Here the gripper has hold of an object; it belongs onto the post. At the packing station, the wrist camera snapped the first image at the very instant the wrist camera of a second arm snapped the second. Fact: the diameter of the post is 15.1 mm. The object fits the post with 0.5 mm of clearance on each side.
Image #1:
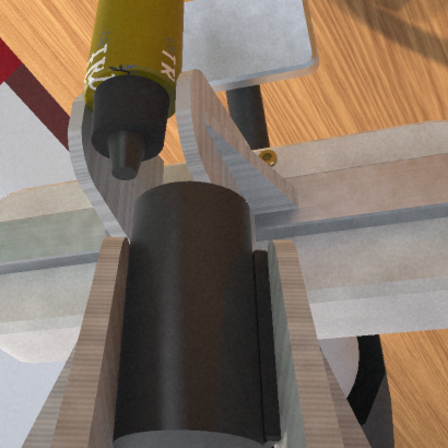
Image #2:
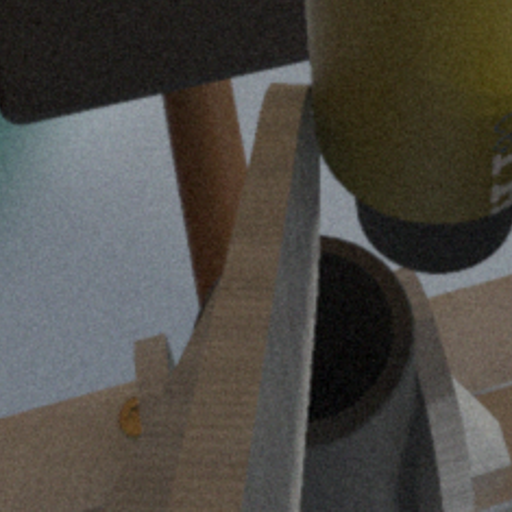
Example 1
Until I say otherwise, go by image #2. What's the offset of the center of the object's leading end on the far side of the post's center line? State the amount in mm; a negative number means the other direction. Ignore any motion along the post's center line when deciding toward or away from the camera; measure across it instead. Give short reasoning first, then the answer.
Image #2: leading end at [303, 331], post at [435, 249]
Image #1: leading end at [191, 211], post at [124, 173]
Let g be the gap along the axis, d the offset away from image #2's camera, and s the offset to the right in image #2
s ≈ -11.9 mm
In image #2 it looks 6.9 mm out along the axis: 0.56 g - 0.82 d - 0.07 s = 6.9
In image #1 it looks 5.3 mm out along the axis: 0.85 g - 0.49 d + 0.19 s = 5.3
Solving: g = 7.6 mm, d = -2.2 mm
Answer: -2.2
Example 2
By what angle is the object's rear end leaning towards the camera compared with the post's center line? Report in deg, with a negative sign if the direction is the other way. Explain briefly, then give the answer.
Leading end at [303, 331]
30 mm back along its center line: [319, 499]
If it were straight, that would be at [319, 499]
The difference has a component of 0.0 px closer to the camera
At about 10.42 px/mm, that's 0.0 / 10.42 = 0.0 mm
Its rear end leans asin(0.0 / 30) = 0° that way
Answer: 0
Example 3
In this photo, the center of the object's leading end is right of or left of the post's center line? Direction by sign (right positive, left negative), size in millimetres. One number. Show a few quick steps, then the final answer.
Leading end at [303, 331], post at [435, 249]
Gap along the axis ≈ 7.5 mm
Pushed straight on, it lands at [299, 281]
Its miss has a component of 137.9 px left
Scale that way ≈ 11.56 px/mm
Offset = 137.9 / 11.56 = 11.9 mm
Answer: -11.9
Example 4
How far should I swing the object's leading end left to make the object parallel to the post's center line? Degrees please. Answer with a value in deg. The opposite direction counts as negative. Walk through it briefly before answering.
Leading end at [303, 331]
30 mm back along its center line: [319, 499]
If it were straight, that would be at [319, 499]
The difference has a component of 0.0 px left
At about 9.83 px/mm, that's 0.0 / 9.83 = 0.0 mm
Its rear end leans asin(0.0 / 30) = 0° that way
Answer: 0
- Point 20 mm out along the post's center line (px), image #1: [113, 283]
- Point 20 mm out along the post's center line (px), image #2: [434, 376]
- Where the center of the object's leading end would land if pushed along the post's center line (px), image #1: [191, 173]
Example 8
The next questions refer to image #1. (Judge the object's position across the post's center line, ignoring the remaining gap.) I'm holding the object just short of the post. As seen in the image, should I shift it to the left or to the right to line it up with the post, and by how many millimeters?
To the left, 12.0 mm
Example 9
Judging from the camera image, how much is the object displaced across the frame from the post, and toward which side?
12.0 mm toward the right
